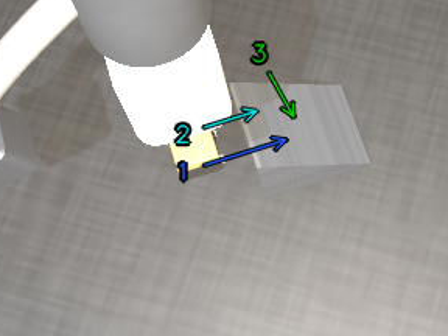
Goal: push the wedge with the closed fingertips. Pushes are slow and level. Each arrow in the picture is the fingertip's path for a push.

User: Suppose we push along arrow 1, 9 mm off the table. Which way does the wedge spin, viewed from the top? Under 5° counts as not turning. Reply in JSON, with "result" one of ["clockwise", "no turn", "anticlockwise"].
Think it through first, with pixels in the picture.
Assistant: The push goes from [204, 165] to [285, 139].
In the picture, it goes mostly right.
The center of mass is at [286, 135]. Projected to the push's height, it's at [287, 140].
The push's line passes through the center of mass.
Pushing right, through the center of mass, slides it with almost no turn.
Answer: {"result": "no turn"}
